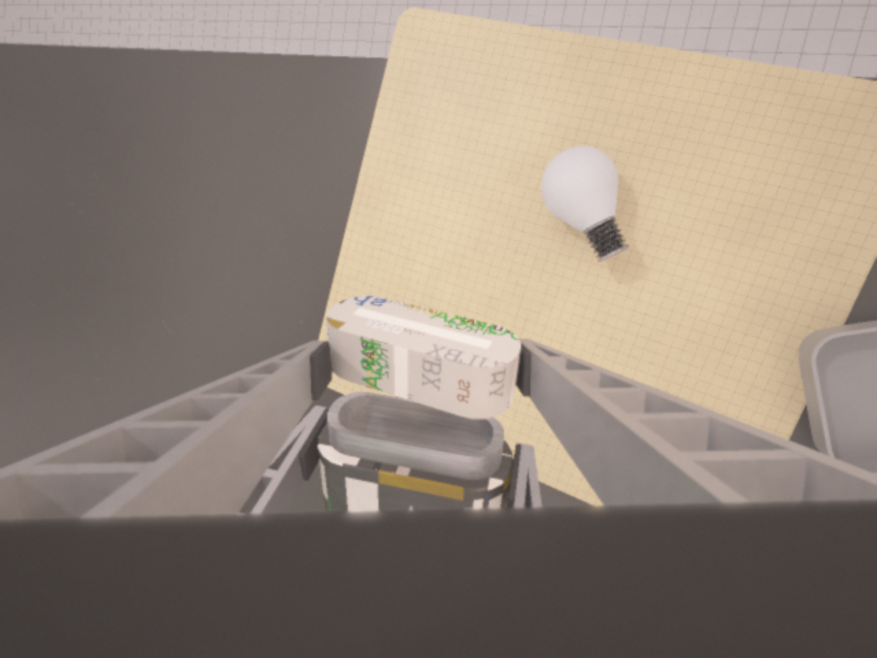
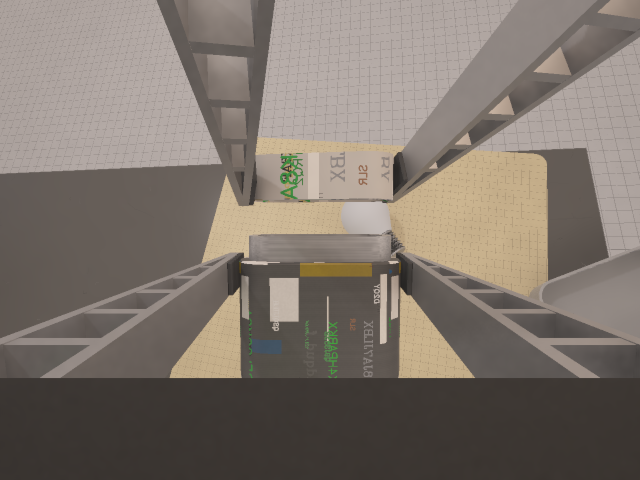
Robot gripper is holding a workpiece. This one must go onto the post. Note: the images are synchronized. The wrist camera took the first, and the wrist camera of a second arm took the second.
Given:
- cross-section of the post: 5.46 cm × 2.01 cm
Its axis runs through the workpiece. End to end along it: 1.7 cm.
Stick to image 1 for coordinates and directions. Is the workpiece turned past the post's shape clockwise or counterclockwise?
clockwise
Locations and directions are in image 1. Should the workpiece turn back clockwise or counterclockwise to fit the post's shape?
counterclockwise
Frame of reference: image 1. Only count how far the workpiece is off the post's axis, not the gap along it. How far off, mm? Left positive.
-1.1 mm
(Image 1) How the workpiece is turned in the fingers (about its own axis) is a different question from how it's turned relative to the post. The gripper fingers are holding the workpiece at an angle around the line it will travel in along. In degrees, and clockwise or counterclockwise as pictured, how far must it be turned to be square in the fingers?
26 degrees, counterclockwise
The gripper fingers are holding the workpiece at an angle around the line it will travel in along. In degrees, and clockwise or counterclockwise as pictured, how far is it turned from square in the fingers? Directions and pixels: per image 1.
26 degrees, clockwise
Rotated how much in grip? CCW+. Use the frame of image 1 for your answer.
-26°
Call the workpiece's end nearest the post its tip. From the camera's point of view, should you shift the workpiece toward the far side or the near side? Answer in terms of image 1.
The near side
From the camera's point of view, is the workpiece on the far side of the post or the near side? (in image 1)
The far side
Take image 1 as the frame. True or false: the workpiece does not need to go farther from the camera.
True
